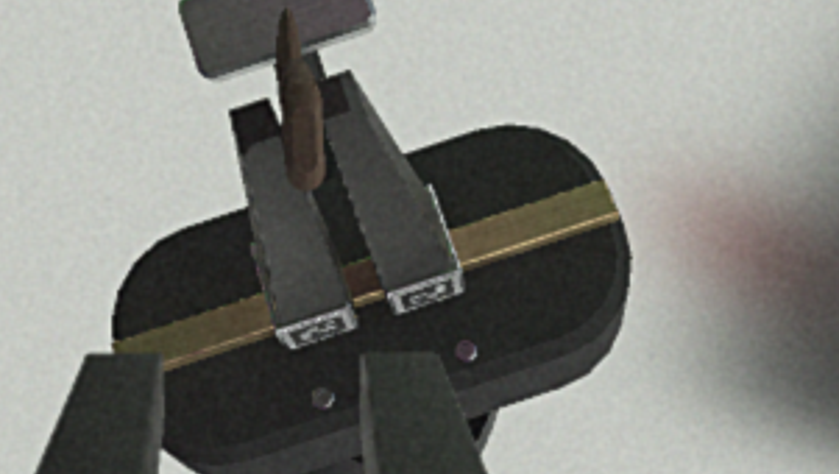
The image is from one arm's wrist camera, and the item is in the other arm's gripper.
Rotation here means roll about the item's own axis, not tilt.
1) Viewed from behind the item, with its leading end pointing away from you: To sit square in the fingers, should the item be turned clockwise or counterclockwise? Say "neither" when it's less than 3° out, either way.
clockwise
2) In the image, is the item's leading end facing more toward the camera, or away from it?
toward
